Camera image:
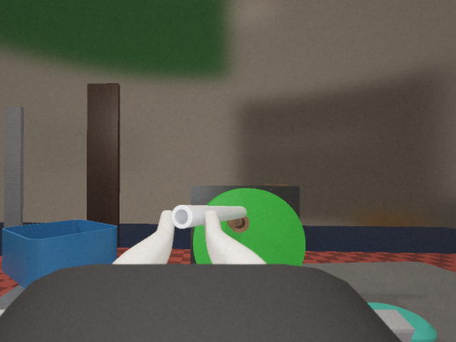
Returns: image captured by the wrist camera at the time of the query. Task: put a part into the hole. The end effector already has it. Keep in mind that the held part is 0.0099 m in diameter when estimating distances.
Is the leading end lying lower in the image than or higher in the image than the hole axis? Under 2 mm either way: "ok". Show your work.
Leading end at (240, 212), hole at (239, 223)
Gap along the axis ≈ 3.4 mm
Pushed straight in, it lands at (240, 211)
Its miss has a component of 11.2 px toward the top of the picture
Scale that way ≈ 1.14 px/mm
Offset = 11.2 / 1.14 = 9.8 mm
So: Higher
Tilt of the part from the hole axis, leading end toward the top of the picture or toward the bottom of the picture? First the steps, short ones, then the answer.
Leading end at (240, 212)
50 mm back along its center line: (224, 213)
If it were straight, that would be at (256, 220)
The difference has a component of 6.4 px toward the top of the picture
At about 1.52 px/mm, that's 6.4 / 1.52 = 4.2 mm
Its rear end leans asin(4.2 / 50) = 5° that way, so its leading end points toward the bottom of the picture
So: Down
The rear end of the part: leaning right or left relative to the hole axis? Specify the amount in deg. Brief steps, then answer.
Leading end at (240, 212)
50 mm back along its center line: (224, 213)
If it were straight, that would be at (256, 220)
The difference has a component of 30.7 px left
At about 1.52 px/mm, that's 30.7 / 1.52 = 20.2 mm
Its rear end leans asin(20.2 / 50) = 24° that way, so its leading end points right
So: Left, 24°
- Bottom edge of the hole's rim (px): (239, 228)
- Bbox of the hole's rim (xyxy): [233, 217, 245, 228]
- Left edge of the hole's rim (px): (233, 223)
